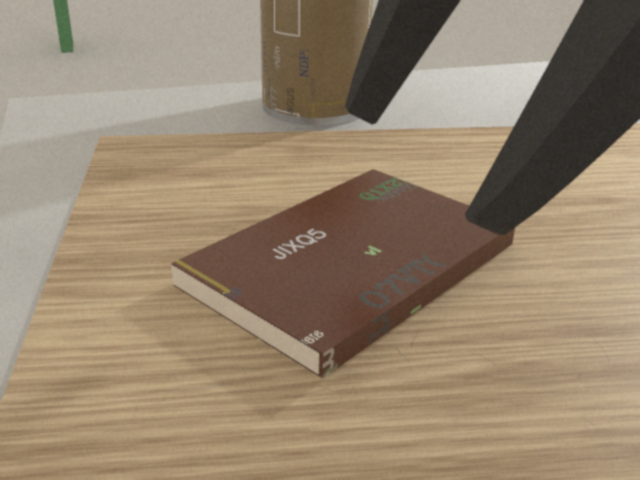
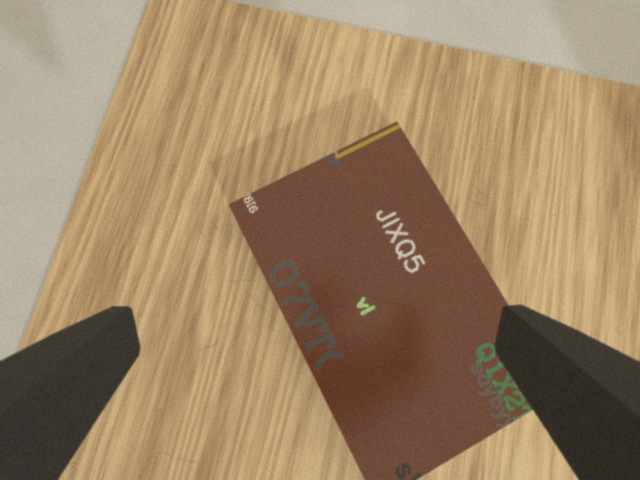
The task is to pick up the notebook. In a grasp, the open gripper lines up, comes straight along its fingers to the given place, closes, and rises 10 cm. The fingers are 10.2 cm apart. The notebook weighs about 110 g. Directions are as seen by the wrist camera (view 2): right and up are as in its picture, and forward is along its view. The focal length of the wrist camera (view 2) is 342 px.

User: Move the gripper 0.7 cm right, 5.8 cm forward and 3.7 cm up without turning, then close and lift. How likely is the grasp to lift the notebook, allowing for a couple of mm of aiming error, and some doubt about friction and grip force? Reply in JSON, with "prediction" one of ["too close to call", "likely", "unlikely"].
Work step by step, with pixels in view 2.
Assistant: Open fingertips: (222, 213) and (448, 212)
Their height above the table: 1.1 cm
Way in: a finger hits the notebook at (449, 229).
Answer: {"prediction": "unlikely"}

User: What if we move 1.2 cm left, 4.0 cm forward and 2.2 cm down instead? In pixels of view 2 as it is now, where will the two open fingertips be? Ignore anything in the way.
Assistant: (160, 357) and (415, 356)

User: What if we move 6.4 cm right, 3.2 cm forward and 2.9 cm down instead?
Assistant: (353, 382) and (623, 381)

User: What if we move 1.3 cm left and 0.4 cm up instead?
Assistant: (88, 314) and (450, 312)

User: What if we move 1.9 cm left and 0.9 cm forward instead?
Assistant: (91, 320) and (422, 319)

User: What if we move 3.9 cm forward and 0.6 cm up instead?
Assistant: (190, 288) and (446, 287)

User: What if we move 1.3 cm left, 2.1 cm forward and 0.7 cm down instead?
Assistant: (131, 332) and (429, 331)

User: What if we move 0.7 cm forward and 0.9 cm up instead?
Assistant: (148, 293) and (486, 292)
